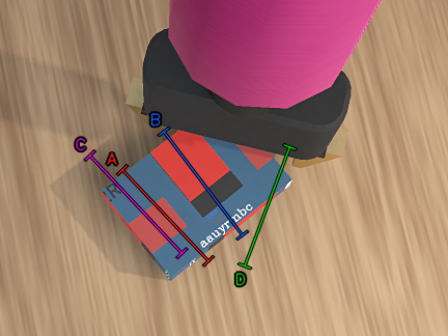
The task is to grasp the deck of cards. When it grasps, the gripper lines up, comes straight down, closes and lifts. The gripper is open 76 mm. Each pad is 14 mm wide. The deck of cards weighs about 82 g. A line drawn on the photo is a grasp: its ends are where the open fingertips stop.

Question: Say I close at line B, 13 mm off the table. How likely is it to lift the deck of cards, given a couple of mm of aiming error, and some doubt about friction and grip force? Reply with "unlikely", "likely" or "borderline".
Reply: likely
